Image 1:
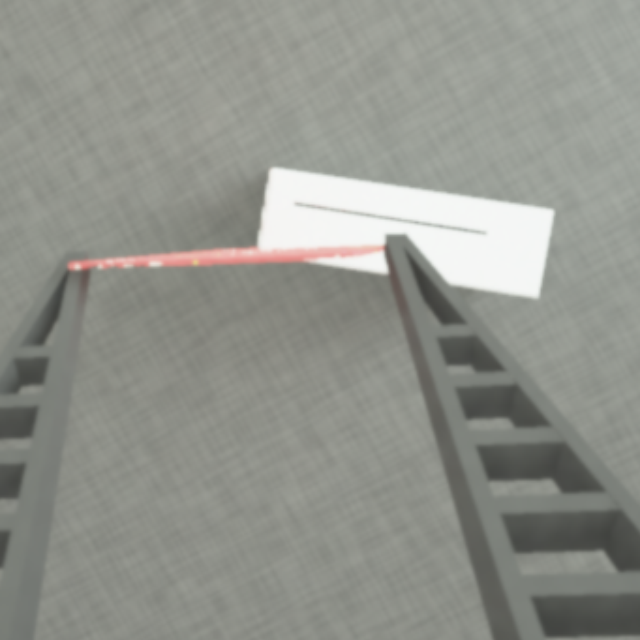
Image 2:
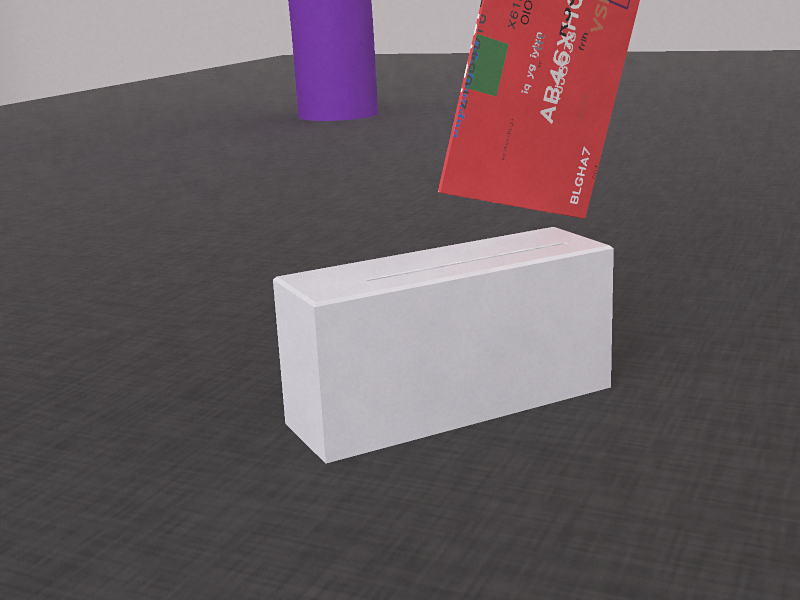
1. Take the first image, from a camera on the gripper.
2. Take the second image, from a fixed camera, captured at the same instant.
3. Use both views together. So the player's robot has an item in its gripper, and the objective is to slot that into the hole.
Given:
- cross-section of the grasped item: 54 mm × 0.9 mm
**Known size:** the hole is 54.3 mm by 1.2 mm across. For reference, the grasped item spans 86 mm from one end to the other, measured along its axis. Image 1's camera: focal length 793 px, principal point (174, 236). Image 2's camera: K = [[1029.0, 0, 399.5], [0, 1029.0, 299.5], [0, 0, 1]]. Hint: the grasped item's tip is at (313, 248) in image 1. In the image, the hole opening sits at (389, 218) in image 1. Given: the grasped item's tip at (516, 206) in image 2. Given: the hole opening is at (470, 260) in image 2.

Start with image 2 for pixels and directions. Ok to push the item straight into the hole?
Not yet. Tilt the item's rear end 14° left and 10° toward the camera, pivoting on its tip. Turn it 12° clockwise, as seen from its rear end. Move the item 11.3 mm left and 20.2 mm toward the camera. Then slide it straight in.

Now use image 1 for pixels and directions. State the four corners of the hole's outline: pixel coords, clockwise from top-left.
(297, 202), (483, 230), (482, 235), (297, 206)

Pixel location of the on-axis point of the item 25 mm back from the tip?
(290, 250)

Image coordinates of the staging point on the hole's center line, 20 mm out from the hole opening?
(402, 220)

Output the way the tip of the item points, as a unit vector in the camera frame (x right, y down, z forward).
[0.39, -0.01, 0.92]

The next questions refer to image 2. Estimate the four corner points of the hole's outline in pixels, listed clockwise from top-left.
(370, 278), (560, 242), (563, 243), (372, 279)

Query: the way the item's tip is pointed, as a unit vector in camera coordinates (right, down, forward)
[-0.22, 0.96, 0.16]

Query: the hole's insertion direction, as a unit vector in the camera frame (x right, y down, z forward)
[0.05, 0.95, 0.31]

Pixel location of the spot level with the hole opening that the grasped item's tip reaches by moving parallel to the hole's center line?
(516, 237)

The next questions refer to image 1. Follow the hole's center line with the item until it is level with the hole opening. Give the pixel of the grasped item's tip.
(311, 246)

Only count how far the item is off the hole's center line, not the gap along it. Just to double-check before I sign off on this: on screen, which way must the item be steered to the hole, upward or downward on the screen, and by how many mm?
Upward, 8.0 mm

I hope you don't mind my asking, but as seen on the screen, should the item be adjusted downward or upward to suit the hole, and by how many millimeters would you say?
Upward, 8.0 mm
